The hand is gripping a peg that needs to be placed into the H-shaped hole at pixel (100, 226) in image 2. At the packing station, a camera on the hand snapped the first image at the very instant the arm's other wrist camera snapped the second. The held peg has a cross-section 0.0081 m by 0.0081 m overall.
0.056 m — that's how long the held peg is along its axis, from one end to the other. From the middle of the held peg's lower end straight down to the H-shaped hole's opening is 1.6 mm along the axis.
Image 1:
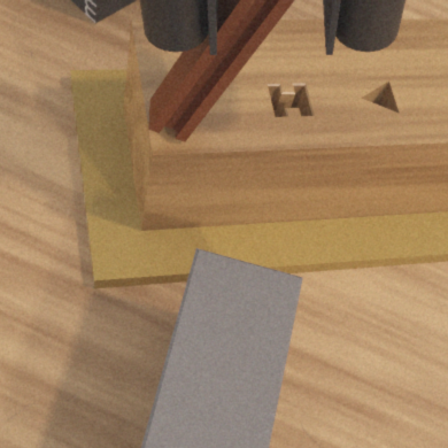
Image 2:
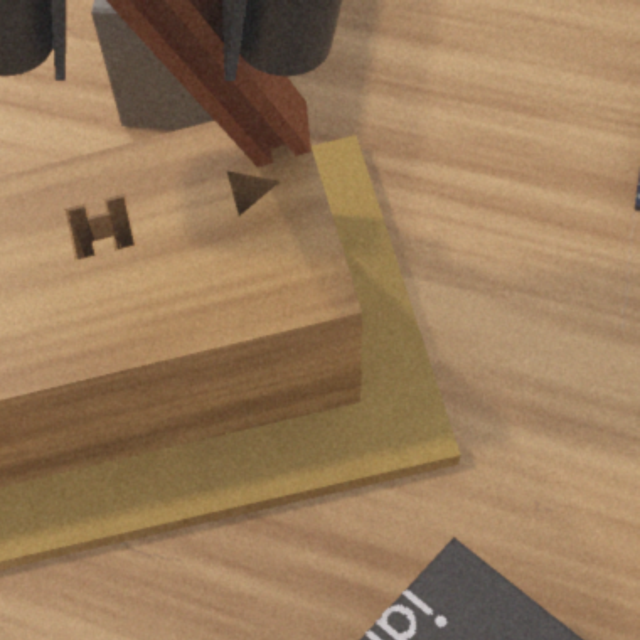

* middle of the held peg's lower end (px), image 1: (166, 122)
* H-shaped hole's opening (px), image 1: (290, 100)
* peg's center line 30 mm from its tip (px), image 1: (239, 21)
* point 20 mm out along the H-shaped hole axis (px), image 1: (313, 34)
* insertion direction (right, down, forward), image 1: [-0.18, 0.47, 0.87]
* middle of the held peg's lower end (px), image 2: (283, 136)
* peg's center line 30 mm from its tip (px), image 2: (189, 24)
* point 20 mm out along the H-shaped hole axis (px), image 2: (72, 144)
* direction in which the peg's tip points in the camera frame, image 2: [0.50, 0.29, 0.82]
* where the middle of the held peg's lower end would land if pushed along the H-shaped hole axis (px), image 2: (284, 143)
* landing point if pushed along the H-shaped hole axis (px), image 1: (165, 127)
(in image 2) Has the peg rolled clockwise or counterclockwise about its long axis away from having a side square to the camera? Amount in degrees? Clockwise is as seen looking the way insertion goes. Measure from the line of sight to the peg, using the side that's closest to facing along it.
clockwise, 29°
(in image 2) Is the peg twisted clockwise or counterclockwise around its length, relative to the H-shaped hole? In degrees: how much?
clockwise, 10°
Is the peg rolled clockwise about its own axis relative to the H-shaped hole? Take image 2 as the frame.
yes
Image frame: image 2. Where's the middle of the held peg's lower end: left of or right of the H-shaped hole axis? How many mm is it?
right, 27.8 mm
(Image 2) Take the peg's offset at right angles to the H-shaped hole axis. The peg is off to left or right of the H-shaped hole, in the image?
Right
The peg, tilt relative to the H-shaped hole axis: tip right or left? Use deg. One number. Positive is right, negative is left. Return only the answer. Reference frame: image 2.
20
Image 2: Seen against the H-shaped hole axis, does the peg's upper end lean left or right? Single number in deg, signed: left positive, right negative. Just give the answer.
20
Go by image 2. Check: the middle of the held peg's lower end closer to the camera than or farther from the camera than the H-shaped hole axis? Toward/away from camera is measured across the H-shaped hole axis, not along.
farther
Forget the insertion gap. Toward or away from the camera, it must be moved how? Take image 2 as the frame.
Toward the camera
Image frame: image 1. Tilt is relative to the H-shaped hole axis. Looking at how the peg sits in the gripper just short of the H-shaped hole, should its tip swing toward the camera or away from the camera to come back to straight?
Its tip should swing 8° away from the camera.
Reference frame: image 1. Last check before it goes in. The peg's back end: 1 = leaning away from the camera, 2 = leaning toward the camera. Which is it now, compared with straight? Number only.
1
